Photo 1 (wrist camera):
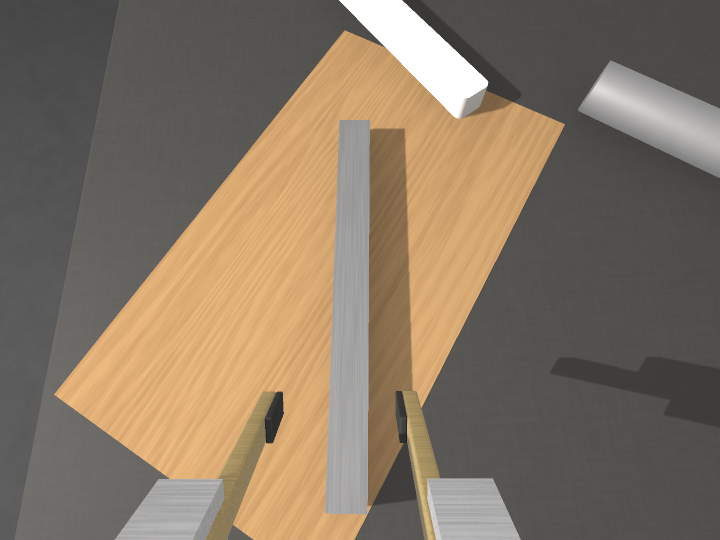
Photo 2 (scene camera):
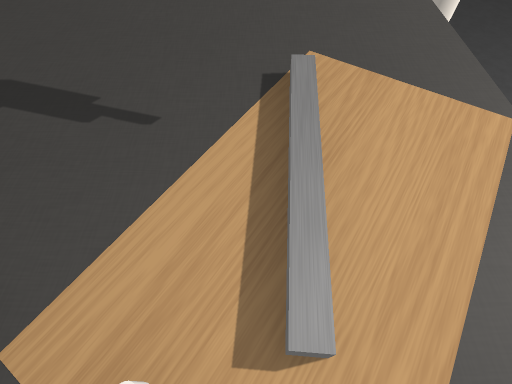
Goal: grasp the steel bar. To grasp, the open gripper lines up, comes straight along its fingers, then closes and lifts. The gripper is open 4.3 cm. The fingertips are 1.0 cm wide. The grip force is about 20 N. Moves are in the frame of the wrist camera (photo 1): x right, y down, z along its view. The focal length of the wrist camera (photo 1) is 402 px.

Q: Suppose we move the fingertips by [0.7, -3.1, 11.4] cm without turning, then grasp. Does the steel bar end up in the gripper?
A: Yes.

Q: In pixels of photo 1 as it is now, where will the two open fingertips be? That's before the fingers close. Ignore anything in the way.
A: [325, 299] and [390, 299]

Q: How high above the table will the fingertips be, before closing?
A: 0.8 cm

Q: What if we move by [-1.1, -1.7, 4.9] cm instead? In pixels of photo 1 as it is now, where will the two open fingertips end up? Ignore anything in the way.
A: [280, 337] and [365, 336]

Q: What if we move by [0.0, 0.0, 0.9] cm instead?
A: [287, 394] and [393, 394]

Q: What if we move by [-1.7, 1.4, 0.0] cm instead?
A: [239, 439] and [351, 438]

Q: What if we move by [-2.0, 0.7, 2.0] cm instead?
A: [245, 403] and [344, 402]

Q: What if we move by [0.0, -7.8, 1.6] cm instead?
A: [290, 207] and [392, 206]

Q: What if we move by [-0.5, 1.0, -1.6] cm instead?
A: [259, 447] and [384, 447]

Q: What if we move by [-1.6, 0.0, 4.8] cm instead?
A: [269, 371] and [354, 370]

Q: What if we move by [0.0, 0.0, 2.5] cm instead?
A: [294, 383] and [390, 383]
